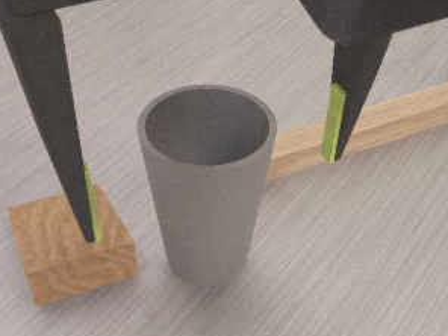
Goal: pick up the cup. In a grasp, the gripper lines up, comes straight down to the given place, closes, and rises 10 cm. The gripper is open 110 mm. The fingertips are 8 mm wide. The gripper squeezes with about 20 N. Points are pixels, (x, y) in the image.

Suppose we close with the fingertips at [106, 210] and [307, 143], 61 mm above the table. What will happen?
It's held firmly, and lifts cleanly.
